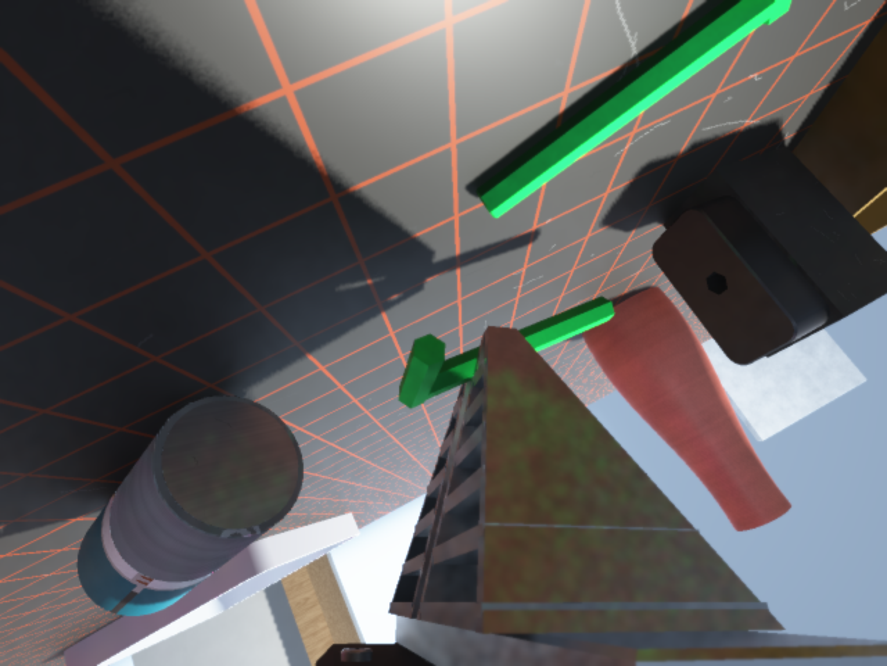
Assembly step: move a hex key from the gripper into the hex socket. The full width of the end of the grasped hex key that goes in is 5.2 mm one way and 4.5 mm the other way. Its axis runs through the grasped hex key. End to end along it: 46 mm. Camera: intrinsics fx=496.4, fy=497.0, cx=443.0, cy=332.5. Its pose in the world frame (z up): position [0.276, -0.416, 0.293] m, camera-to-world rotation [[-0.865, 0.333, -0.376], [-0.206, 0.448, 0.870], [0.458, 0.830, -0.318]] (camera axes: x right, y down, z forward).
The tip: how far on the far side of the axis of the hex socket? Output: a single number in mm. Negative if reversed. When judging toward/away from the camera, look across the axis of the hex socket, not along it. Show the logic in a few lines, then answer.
Tip at (606, 307), hex socket at (716, 283)
Gap along the axis ≈ 29.3 mm
Pushed straight in, it lands at (703, 266)
Its miss has a component of 4.2 px away from the camera
Scale that way ≈ 3.94 px/mm
Offset = 4.2 / 3.94 = 1.1 mm
Final answer: 1.1
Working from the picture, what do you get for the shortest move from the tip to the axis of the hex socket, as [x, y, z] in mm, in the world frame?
[0.0, 0.0, 4.7]
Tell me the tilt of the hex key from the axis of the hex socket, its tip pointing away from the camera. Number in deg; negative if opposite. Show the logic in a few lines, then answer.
If it were straight, the hex key would be seen about 50° from end-on
It's seen about 50° from end-on
Its tail end leans 50 - 50 = 0°
Final answer: 0
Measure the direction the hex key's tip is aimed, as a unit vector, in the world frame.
[-1.00, 0.00, 0.00]
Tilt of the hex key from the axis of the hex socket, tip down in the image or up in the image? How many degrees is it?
0°
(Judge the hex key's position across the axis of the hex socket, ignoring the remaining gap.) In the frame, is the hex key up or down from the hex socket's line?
It's up from the line in the frame.
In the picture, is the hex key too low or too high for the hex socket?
It's too high in the picture.
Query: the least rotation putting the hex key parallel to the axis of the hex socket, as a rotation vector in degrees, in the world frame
[0, 0, 0]
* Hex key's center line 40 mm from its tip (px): (432, 381)
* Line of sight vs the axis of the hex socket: 39°
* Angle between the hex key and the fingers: 62°
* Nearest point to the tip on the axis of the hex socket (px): (619, 327)
